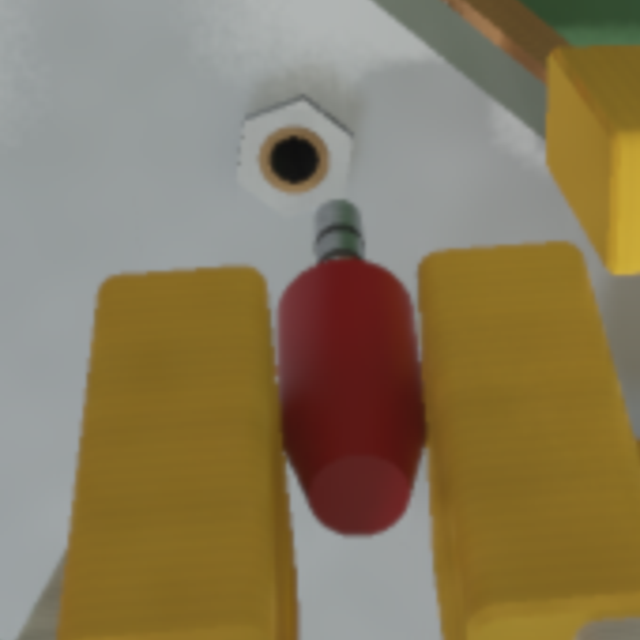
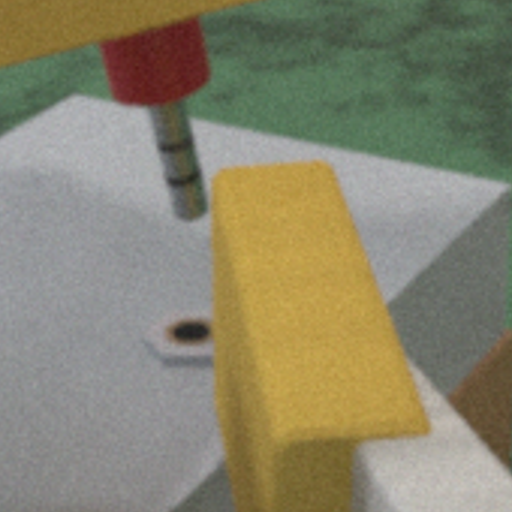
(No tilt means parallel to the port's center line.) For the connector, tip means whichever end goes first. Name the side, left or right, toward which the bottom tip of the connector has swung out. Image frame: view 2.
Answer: right
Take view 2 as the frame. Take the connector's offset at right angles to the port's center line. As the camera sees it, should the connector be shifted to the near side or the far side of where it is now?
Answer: the far side
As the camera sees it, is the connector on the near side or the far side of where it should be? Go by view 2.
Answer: the near side
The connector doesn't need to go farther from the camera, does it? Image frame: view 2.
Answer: Yes, it does.
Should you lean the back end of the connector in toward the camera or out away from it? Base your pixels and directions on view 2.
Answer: away
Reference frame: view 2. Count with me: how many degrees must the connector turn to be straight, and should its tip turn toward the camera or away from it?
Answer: 3 degrees, toward the camera.
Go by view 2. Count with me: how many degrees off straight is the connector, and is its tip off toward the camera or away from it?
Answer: 3 degrees, away from the camera.
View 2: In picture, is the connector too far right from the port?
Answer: Yes
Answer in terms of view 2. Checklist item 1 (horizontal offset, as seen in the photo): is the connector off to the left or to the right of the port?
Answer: Right
